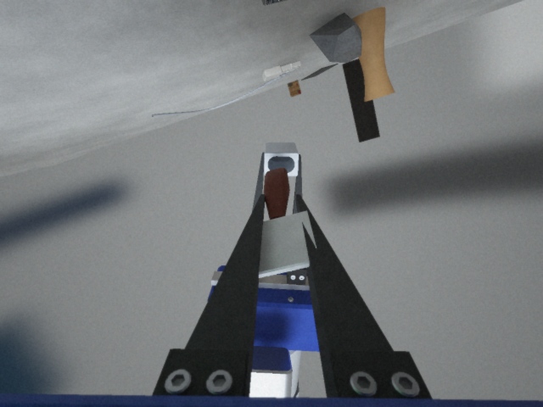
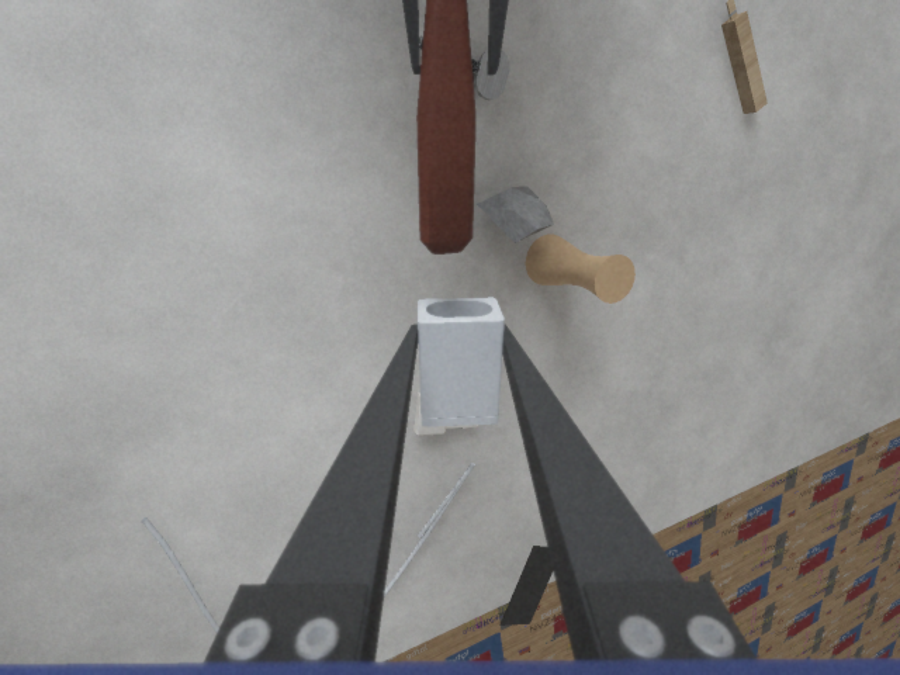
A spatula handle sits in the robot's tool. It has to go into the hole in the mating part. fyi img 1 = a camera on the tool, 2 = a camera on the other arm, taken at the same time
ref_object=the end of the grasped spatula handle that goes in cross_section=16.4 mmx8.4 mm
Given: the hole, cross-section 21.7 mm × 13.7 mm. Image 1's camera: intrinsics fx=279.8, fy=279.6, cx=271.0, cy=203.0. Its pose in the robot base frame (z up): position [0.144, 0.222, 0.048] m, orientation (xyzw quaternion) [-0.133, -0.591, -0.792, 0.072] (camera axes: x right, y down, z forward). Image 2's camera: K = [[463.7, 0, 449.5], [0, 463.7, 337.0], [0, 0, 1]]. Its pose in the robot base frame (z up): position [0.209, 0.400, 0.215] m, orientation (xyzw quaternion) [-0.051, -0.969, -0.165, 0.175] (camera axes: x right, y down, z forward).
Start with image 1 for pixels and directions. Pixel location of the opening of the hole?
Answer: (281, 164)

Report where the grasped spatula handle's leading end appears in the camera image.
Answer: (276, 172)

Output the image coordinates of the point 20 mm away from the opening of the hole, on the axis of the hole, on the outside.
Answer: (281, 172)

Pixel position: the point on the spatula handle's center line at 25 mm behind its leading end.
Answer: (276, 184)

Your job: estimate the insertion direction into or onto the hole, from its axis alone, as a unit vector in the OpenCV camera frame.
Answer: [0.01, -0.40, 0.92]

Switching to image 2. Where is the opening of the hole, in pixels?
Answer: (459, 308)

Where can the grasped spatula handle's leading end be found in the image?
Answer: (446, 251)

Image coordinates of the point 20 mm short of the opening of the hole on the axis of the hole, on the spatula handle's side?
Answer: (459, 248)

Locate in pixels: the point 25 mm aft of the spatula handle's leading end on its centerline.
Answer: (446, 164)

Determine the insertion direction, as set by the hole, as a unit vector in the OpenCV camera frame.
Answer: [0.00, 0.90, 0.44]

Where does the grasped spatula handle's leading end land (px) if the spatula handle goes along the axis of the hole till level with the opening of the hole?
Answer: (446, 309)

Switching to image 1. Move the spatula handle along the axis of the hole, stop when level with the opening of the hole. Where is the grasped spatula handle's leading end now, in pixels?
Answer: (276, 165)

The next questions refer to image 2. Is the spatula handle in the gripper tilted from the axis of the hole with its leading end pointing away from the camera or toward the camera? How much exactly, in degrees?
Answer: 0°

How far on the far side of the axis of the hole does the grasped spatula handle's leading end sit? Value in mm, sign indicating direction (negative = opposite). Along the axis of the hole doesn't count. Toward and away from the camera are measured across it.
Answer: -1

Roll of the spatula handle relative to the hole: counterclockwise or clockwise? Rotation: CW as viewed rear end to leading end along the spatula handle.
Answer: Counterclockwise

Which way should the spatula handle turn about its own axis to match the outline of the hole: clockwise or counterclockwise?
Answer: Clockwise

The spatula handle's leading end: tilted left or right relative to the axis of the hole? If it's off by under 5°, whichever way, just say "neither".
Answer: neither

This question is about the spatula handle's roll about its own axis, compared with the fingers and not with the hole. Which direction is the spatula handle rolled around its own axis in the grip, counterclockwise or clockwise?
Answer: Counterclockwise
